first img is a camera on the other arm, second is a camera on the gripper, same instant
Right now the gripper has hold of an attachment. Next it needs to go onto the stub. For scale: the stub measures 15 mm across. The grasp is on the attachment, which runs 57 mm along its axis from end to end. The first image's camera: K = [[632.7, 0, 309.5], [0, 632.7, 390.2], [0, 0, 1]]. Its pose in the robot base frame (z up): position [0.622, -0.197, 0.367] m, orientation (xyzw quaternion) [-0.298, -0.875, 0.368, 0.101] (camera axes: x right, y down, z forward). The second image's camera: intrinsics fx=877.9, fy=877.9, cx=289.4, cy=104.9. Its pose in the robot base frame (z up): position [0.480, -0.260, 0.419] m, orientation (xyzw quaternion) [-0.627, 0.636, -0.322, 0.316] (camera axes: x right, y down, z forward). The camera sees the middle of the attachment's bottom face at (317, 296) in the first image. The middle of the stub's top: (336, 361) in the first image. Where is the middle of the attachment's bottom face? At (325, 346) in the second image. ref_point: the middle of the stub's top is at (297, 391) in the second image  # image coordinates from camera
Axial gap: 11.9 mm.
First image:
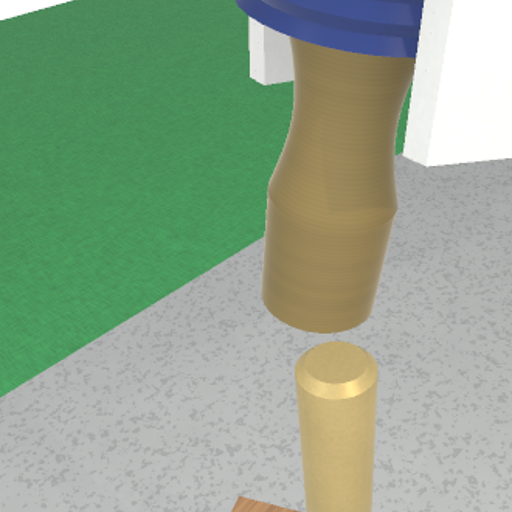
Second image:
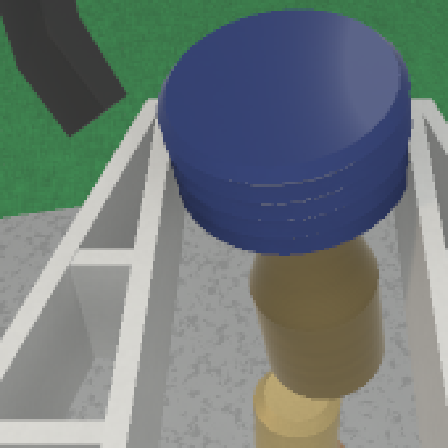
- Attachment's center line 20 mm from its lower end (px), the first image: (334, 188)
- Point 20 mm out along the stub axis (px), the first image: (334, 266)
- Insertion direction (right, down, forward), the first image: [0.04, 0.70, 0.71]
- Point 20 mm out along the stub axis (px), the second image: (297, 313)
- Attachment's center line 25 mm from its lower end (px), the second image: (309, 250)
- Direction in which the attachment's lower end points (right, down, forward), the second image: [0.12, 0.73, 0.67]
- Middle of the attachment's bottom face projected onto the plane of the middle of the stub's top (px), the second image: (323, 390)
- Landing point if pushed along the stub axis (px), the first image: (319, 348)

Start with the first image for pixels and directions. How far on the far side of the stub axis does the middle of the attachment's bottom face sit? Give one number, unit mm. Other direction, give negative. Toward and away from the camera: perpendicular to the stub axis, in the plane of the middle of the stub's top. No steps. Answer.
3.6

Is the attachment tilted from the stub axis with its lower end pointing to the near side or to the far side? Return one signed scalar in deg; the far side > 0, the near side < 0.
2

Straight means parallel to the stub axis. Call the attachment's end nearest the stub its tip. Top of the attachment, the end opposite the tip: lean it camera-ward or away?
Away

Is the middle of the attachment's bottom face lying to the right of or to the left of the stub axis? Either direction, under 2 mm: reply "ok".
Left

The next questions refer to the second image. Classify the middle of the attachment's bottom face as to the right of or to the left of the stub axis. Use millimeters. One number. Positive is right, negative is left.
4.6

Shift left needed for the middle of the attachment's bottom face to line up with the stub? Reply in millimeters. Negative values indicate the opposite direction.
4.6

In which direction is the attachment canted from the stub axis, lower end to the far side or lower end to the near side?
Far side

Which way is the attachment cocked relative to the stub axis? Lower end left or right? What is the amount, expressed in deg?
7° right

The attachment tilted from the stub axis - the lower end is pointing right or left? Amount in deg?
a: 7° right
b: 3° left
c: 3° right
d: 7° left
a
